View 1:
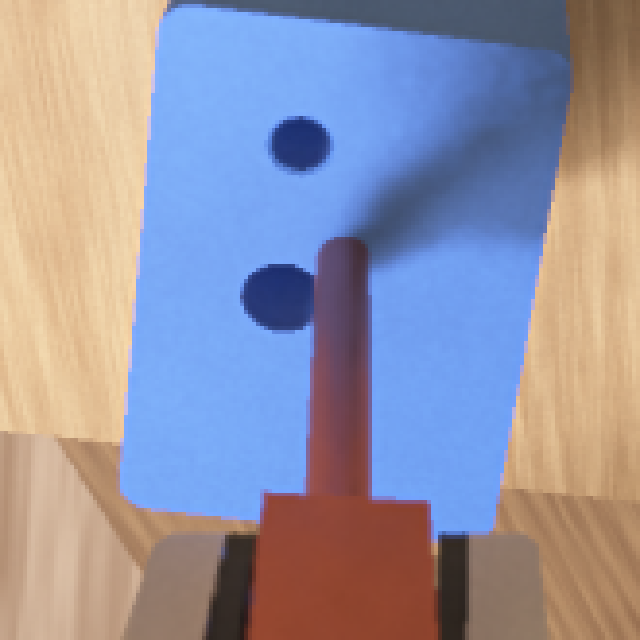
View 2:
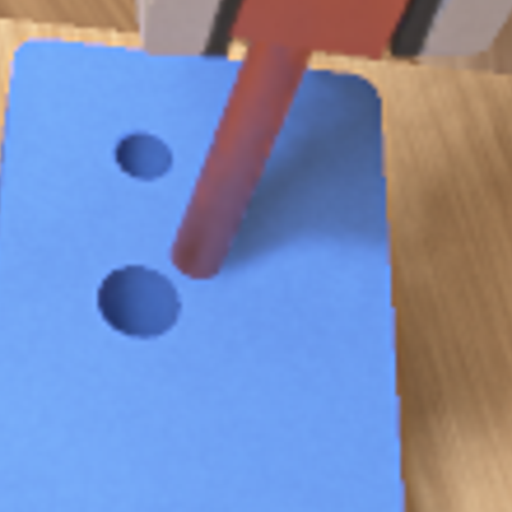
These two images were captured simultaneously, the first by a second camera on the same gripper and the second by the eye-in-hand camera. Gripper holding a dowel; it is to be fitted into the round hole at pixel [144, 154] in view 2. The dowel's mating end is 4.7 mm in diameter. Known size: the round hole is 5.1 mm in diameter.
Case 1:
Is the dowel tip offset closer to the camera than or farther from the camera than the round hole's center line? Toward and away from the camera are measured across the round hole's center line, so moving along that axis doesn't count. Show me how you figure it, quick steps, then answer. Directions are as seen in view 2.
View 2: tip at (196, 257), round hole at (144, 154)
View 1: tip at (343, 260), round hole at (300, 145)
Let g be the gap along the axis, d the offset away from view 2's camera, and s the offset to the right in view 2
s ≈ 6.7 mm
In view 2 it looks -7.5 mm out along the axis: 0.57 g + 0.82 d - 0.03 s = -7.5
In view 1 it looks 8.5 mm out along the axis: 0.55 g - 0.83 d + 0.11 s = 8.5
Solving: g = 0.3 mm, d = -9.1 mm
=> closer
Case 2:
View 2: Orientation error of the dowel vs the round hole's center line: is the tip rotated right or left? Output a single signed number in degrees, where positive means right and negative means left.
-3
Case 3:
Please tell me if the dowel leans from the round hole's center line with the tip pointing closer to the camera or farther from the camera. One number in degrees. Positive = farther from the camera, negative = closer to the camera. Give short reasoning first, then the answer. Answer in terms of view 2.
Tip at (196, 257)
30 mm back along its center line: (287, 32)
If it were straight, that would be at (260, 50)
The difference has a component of 26.0 px farther from the camera
At about 10.45 px/mm, that's 26.0 / 10.45 = 2.5 mm
Its tail end leans asin(2.5 / 30) = 5° that way, so its tip points closer to the camera
=> -5
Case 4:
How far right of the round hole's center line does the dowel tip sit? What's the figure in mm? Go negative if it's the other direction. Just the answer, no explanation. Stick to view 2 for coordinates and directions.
6.7
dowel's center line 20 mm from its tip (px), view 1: (340, 417)
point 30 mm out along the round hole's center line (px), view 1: (249, 404)
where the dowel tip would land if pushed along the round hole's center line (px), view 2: (195, 259)
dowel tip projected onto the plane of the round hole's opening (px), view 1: (343, 257)
